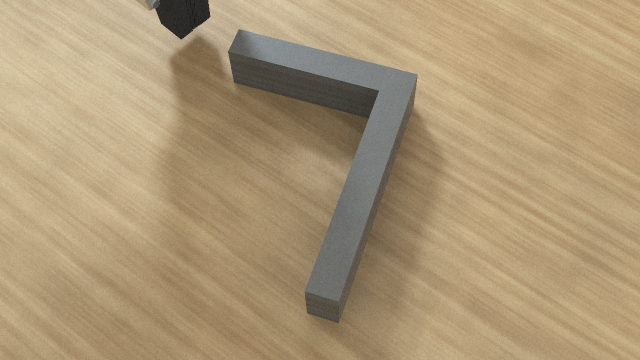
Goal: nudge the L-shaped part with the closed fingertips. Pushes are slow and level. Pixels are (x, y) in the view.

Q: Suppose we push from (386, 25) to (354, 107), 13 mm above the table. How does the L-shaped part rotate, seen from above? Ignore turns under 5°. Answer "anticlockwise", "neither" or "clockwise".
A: neither
